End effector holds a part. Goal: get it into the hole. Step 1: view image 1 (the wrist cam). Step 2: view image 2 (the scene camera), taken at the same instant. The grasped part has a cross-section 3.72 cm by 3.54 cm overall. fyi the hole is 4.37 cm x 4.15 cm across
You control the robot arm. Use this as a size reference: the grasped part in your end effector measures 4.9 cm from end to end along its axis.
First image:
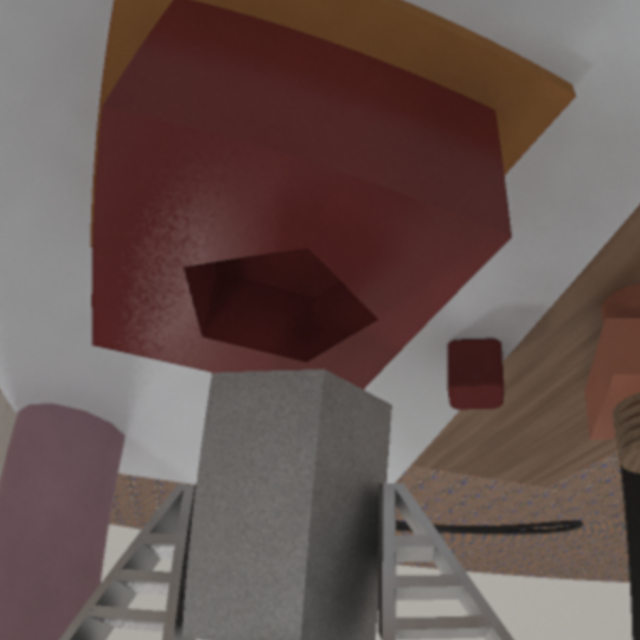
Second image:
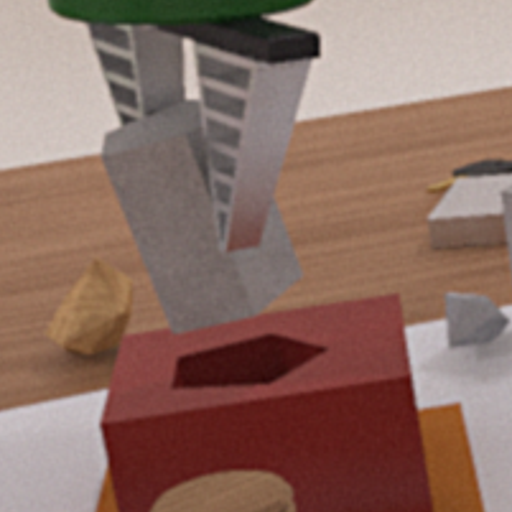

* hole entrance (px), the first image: (274, 310)
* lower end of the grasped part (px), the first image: (297, 396)
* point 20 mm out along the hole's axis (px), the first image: (262, 391)
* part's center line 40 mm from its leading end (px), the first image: (278, 593)
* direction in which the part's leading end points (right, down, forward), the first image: [0.07, -0.97, 0.22]
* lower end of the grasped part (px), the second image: (231, 299)
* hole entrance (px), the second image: (244, 361)
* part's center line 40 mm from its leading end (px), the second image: (176, 157)
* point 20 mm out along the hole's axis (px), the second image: (231, 290)
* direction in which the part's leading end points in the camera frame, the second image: [0.29, 0.88, 0.39]
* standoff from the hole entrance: 20 mm
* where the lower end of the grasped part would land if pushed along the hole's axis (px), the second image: (244, 370)
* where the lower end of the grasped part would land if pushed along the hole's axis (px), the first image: (307, 318)
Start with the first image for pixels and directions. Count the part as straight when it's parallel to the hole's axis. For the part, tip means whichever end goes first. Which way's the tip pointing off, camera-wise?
Toward the camera.
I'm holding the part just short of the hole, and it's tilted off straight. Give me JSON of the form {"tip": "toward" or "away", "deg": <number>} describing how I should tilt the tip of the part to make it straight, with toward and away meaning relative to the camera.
{"tip": "away", "deg": 10}
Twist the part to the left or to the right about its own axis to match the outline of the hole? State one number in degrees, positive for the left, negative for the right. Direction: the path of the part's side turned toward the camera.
-2
